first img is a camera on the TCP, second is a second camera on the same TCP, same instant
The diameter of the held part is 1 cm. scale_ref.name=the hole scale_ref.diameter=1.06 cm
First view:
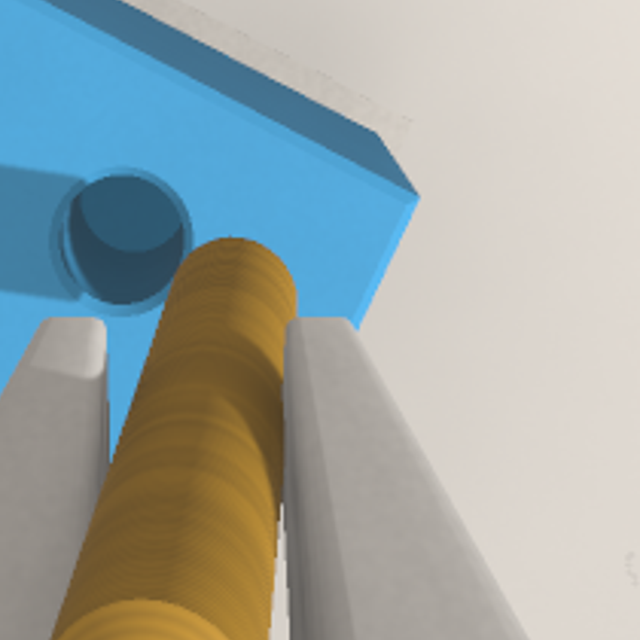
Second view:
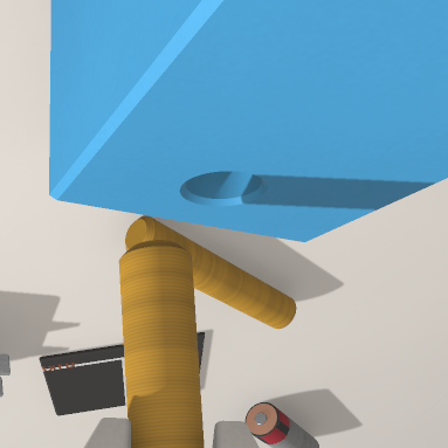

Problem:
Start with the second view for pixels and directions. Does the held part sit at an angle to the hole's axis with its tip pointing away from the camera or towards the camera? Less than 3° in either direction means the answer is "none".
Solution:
Away

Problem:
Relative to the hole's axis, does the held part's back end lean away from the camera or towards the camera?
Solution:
Towards

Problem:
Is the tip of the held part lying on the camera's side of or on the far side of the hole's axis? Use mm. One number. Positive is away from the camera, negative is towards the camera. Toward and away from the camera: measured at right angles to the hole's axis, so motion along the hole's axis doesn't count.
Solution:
-2.6

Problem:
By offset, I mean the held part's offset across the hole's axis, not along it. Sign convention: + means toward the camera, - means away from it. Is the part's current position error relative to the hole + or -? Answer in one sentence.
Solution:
The error is +.

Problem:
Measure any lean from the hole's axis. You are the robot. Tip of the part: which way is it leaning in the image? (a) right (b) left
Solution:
b

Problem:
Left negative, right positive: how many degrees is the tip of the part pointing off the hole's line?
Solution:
-4°

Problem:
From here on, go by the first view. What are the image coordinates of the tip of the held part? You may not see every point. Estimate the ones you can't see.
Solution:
[234, 297]

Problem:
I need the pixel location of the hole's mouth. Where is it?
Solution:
[121, 241]

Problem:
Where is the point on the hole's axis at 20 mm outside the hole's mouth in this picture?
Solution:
[105, 296]

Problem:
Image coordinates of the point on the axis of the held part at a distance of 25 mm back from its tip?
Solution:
[209, 415]

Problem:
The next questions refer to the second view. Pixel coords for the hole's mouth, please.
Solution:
[223, 189]

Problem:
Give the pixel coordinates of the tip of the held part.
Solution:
[154, 250]

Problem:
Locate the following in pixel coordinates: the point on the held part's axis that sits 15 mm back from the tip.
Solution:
[161, 358]

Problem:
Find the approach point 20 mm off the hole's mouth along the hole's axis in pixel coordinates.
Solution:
[221, 332]

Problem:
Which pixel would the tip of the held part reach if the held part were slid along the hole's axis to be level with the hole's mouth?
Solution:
[155, 183]

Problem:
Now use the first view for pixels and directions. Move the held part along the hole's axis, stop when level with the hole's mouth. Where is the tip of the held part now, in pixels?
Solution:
[233, 271]

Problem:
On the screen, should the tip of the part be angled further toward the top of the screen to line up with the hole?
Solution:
No
